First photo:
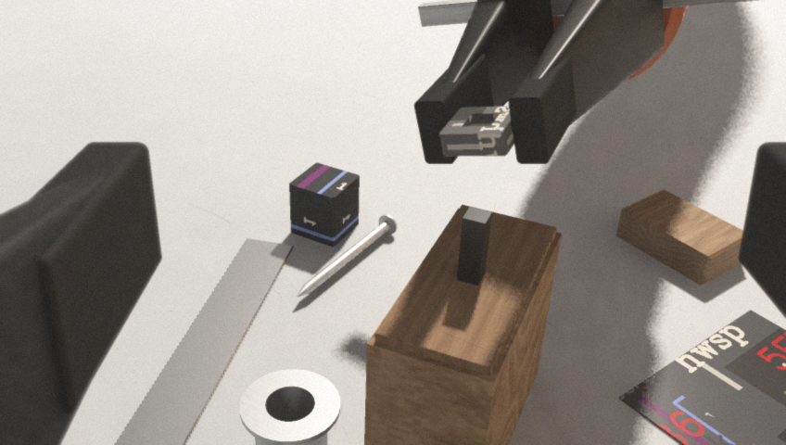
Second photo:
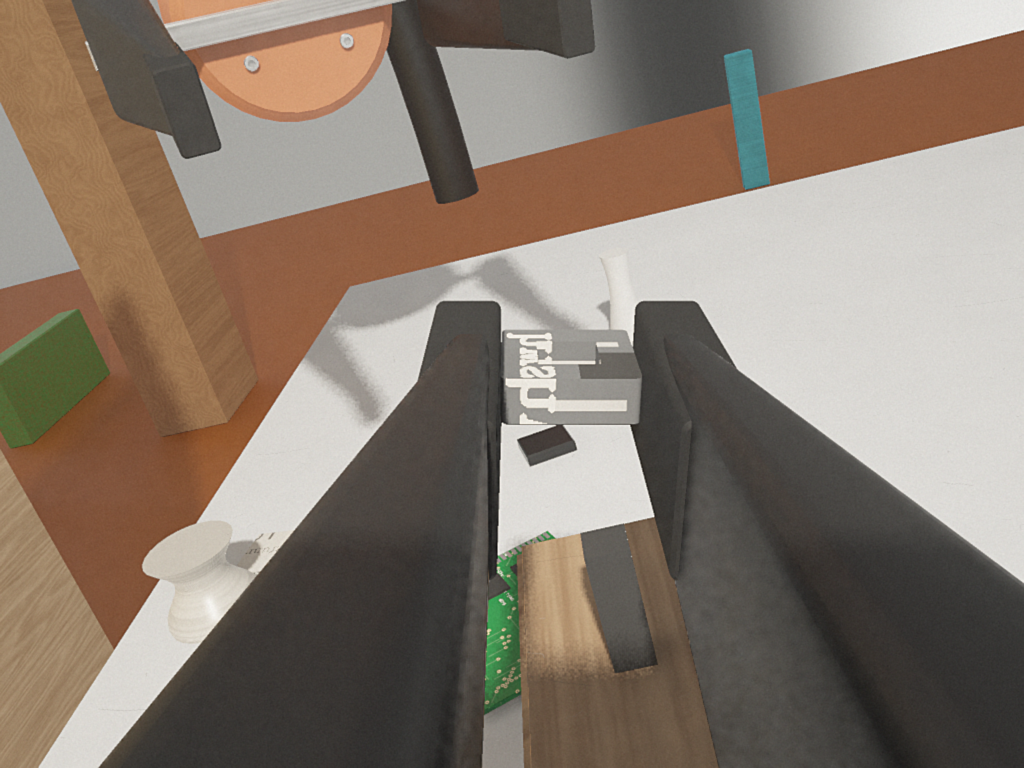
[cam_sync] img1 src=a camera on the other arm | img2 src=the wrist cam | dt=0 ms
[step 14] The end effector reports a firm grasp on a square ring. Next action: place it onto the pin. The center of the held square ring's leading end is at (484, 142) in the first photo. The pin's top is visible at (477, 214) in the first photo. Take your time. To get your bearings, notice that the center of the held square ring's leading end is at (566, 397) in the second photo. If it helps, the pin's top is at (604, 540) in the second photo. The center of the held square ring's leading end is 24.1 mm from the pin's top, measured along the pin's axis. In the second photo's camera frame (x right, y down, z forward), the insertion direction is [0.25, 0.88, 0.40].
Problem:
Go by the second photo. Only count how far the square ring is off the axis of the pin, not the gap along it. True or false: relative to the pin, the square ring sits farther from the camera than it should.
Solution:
True
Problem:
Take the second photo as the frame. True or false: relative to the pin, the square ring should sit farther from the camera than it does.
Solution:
False
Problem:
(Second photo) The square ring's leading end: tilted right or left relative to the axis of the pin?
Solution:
left
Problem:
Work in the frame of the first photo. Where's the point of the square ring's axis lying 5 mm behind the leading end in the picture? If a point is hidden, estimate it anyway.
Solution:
(482, 125)
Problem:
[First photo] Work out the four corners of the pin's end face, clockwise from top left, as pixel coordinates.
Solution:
(469, 206), (492, 211), (485, 223), (462, 217)
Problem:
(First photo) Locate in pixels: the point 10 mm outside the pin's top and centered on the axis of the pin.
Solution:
(480, 185)
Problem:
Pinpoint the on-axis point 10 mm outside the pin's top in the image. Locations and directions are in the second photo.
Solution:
(589, 484)
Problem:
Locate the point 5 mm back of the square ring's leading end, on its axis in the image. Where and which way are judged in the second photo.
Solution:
(567, 363)
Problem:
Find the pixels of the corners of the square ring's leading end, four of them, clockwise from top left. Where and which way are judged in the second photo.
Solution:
(502, 371), (624, 371), (640, 426), (500, 425)
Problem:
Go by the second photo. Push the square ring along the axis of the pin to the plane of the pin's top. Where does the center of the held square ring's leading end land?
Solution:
(602, 537)
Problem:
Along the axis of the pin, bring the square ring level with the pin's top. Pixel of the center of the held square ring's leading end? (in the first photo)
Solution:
(476, 216)
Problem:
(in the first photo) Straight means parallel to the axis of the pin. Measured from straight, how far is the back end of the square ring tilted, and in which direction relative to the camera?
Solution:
3°, away from the camera
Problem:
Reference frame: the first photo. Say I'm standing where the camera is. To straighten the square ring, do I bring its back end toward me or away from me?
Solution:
Toward
